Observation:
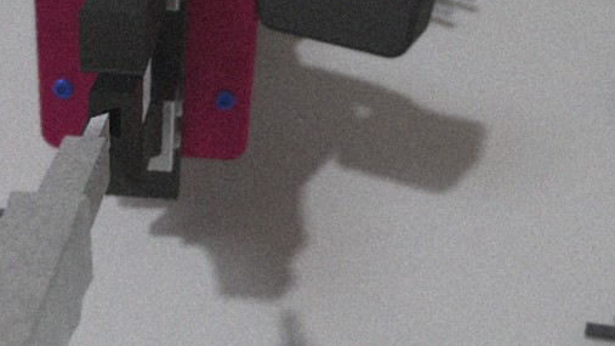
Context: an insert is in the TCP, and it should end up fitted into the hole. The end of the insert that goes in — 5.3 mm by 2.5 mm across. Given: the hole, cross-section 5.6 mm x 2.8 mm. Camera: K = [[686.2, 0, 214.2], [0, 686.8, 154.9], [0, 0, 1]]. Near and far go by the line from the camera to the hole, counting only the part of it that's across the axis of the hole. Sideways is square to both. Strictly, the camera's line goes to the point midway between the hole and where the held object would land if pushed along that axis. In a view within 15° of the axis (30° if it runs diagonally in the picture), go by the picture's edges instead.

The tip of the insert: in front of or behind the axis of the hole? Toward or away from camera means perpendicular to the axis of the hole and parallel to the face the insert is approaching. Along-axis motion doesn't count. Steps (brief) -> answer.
Tip at (100, 128), hole at (111, 123)
Gap along the axis ≈ 11.1 mm
Pushed straight in, it lands at (112, 101)
Its miss has a component of 20.1 px toward the viewer
Scale that way ≈ 5.68 px/mm
Offset = 20.1 / 5.68 = 3.5 mm
=> In front
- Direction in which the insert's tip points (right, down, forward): [0.02, -0.43, 0.90]
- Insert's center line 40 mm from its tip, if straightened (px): (26, 298)
